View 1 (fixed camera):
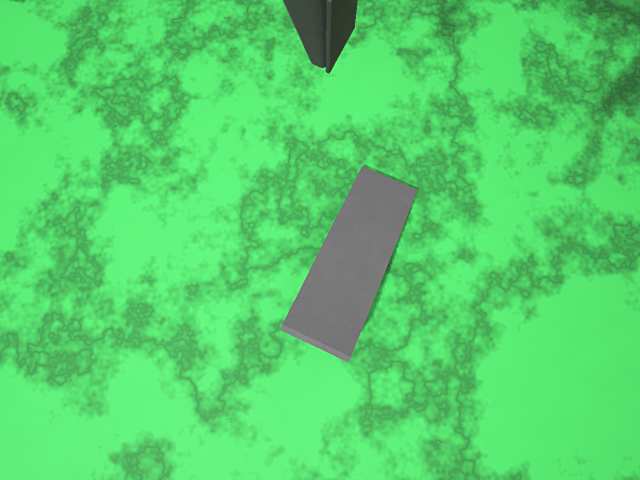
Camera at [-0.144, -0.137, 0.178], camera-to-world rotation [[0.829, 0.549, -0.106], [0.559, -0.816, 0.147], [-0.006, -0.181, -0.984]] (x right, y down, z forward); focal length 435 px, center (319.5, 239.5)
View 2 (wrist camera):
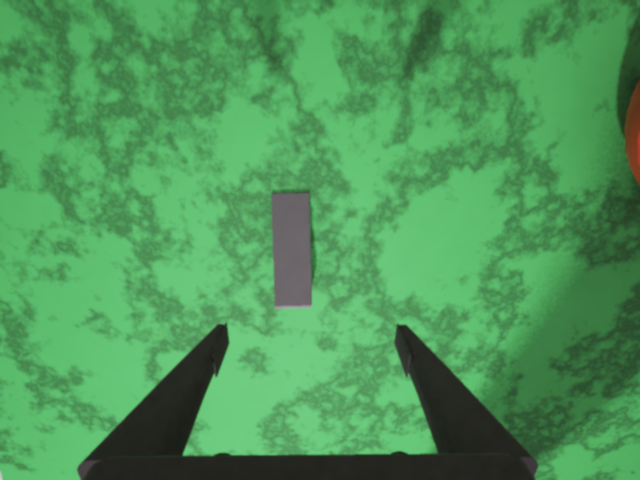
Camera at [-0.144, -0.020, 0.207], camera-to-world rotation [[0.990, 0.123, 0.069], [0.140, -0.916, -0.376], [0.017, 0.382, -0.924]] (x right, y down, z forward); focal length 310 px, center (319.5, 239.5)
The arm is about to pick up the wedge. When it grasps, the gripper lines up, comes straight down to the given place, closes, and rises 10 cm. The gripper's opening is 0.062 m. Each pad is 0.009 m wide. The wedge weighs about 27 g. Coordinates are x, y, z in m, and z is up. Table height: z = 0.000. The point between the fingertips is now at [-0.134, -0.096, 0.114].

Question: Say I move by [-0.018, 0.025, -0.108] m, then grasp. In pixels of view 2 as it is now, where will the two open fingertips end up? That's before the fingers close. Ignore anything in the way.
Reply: [243, 191] and [337, 193]

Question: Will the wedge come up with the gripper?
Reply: No

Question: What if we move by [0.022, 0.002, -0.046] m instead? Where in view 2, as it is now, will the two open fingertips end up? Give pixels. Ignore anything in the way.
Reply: [294, 275] and [415, 275]

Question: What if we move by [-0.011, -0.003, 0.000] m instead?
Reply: [198, 336] and [365, 336]

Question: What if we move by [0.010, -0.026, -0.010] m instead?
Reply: [257, 368] and [399, 368]

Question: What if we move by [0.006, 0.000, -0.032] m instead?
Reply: [258, 289] and [391, 290]
